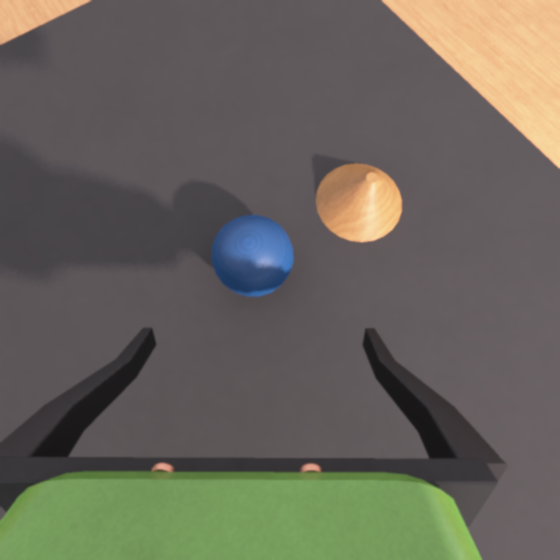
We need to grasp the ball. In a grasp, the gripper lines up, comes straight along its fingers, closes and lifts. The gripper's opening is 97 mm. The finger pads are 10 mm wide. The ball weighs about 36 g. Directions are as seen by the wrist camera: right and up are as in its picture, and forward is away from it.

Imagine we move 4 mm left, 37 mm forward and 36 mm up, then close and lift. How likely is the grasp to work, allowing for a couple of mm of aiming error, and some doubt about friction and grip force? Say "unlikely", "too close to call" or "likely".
likely

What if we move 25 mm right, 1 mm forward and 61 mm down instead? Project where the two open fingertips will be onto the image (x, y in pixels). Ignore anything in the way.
(207, 467) and (415, 467)

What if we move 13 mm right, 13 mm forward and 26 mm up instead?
(191, 279) and (380, 280)

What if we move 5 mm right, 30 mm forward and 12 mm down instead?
(187, 346) and (356, 347)

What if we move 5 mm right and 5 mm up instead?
(164, 326) and (373, 327)

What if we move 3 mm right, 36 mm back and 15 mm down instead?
(114, 404) and (405, 405)

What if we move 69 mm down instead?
(154, 485) and (363, 486)

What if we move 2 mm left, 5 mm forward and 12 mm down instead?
(155, 360) and (357, 360)
